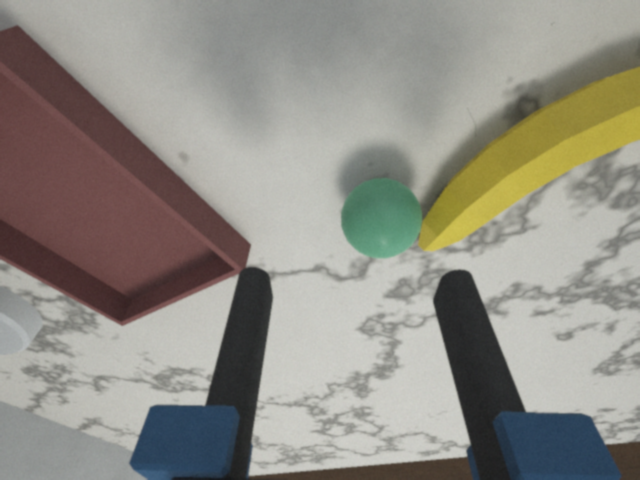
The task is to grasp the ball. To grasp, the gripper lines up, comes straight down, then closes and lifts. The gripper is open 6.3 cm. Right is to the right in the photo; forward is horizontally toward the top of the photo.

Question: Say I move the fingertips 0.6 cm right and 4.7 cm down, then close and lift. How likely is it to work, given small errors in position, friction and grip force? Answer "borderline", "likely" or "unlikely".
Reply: borderline

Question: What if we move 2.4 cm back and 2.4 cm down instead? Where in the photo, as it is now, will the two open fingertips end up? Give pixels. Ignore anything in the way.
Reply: (282, 279) and (413, 281)

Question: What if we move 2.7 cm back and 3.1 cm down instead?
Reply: (284, 271) and (409, 273)
